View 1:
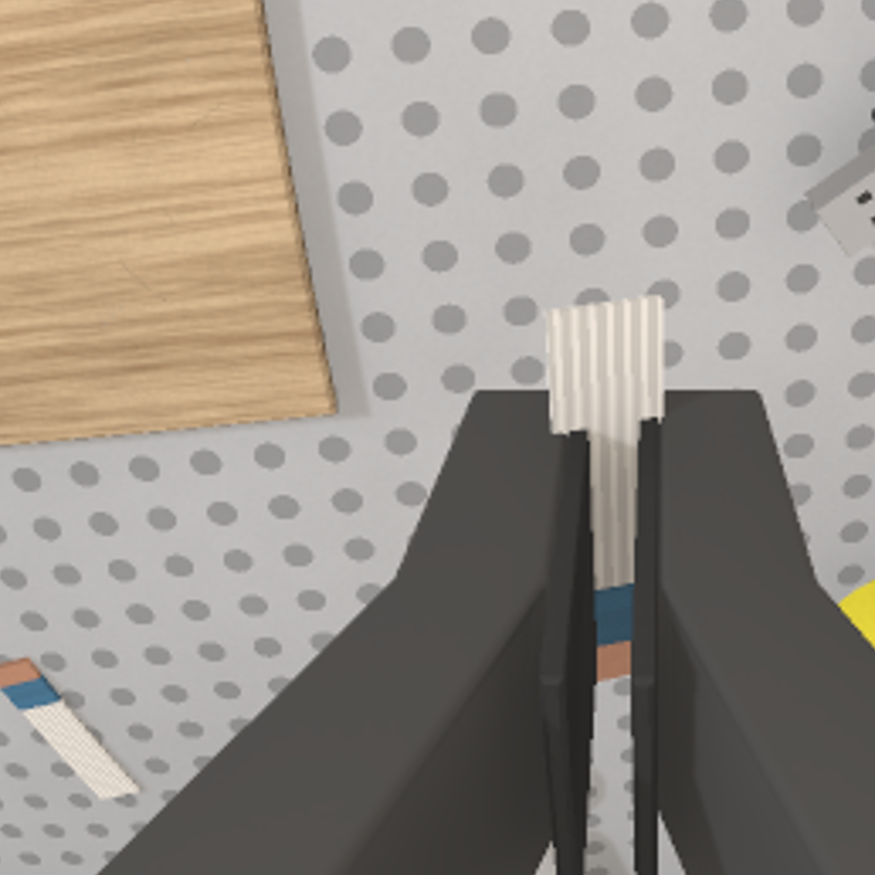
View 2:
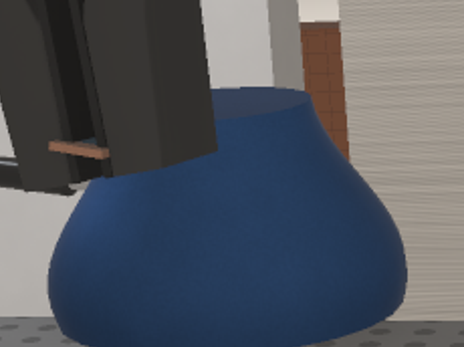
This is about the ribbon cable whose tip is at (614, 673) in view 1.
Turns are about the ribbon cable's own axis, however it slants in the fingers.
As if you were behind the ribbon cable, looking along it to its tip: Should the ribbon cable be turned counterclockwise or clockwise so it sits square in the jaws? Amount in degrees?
clockwise, 19°

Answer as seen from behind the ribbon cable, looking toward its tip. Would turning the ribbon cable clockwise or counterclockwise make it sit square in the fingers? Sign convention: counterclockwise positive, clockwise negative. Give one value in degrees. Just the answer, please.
-19

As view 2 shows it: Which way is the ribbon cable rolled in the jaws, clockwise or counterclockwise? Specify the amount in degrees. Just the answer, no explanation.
clockwise, 19°

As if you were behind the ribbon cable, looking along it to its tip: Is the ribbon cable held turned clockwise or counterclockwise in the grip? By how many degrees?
counterclockwise, 19°
